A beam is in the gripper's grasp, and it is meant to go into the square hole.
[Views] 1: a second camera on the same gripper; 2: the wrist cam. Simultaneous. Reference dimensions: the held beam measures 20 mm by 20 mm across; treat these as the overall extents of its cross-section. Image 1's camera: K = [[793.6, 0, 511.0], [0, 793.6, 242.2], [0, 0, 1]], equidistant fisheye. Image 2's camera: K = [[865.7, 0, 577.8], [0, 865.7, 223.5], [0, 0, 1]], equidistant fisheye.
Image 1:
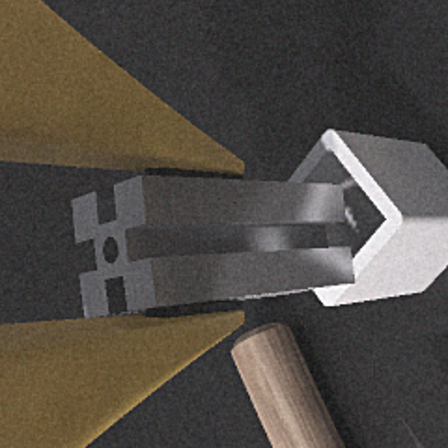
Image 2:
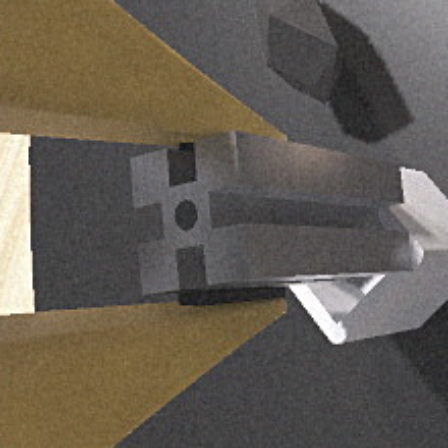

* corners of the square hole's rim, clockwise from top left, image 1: [329, 147], [386, 219], [327, 288], [276, 217]
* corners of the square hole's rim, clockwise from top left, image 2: [342, 175], [405, 253], [336, 324], [277, 246]

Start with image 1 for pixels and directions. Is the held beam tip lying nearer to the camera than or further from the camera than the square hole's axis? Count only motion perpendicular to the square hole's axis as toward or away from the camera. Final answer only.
further
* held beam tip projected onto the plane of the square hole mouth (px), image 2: [360, 225]
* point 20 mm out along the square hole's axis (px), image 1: [262, 218]
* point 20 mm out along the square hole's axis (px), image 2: [281, 249]
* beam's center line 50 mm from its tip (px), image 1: [117, 249]
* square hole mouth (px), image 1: [328, 218]

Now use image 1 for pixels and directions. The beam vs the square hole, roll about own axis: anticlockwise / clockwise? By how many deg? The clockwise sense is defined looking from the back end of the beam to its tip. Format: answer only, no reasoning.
clockwise, 34 degrees

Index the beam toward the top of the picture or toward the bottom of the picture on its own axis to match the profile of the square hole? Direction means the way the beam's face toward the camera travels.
up

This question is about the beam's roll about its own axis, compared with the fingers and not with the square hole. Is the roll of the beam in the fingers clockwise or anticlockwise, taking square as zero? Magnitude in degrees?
anticlockwise, 9 degrees
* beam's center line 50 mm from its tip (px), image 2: [192, 215]
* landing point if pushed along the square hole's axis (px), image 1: [311, 241]
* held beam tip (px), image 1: [310, 241]
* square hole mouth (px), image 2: [338, 250]
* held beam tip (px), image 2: [359, 225]
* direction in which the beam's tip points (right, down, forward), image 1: [0.42, -0.03, 0.91]

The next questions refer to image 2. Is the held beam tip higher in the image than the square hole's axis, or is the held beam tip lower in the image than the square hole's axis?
higher
